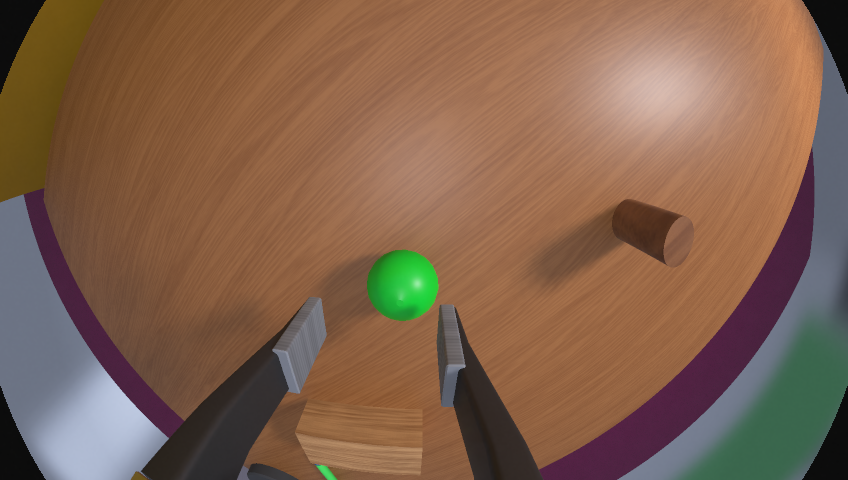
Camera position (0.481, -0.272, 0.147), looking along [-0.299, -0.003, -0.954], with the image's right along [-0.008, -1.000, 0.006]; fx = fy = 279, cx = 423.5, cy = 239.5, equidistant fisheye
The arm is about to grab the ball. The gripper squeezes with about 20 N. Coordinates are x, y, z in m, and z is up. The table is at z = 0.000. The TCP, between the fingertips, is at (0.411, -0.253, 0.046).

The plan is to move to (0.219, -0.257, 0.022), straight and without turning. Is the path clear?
No.
